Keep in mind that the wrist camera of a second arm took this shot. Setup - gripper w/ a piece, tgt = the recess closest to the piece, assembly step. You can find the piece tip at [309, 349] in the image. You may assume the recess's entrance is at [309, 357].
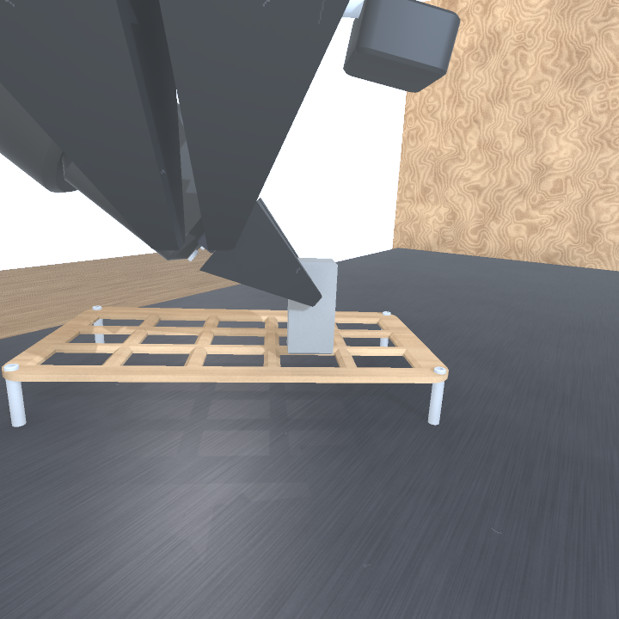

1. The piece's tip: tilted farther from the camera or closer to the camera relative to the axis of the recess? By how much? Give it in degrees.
0°
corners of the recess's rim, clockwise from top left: [279, 349], [335, 349], [341, 365], [280, 365]
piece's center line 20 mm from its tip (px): [310, 307]
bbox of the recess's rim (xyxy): [279, 349, 341, 365]
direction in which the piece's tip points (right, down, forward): [-0.04, 0.96, 0.26]
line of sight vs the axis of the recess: 69°
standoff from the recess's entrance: 3.7 mm
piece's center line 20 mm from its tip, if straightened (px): [311, 307]
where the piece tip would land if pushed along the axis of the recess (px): [308, 357]
